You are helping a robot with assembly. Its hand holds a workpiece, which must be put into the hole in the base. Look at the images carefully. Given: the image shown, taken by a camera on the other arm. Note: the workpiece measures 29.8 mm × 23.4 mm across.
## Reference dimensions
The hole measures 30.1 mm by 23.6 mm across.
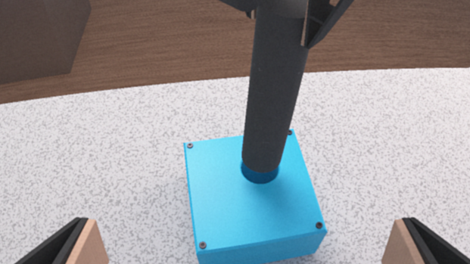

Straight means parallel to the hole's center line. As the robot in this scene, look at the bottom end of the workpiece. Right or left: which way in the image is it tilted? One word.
left

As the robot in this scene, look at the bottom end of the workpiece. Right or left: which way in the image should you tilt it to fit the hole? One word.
right

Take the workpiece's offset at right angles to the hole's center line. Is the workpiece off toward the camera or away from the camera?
toward the camera

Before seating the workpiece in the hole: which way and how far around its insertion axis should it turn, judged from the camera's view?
counterclockwise 22.7°

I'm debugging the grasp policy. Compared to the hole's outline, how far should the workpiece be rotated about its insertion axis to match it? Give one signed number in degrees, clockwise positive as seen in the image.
-22.7°

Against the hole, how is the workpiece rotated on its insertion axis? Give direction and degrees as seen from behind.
Clockwise 22.7°
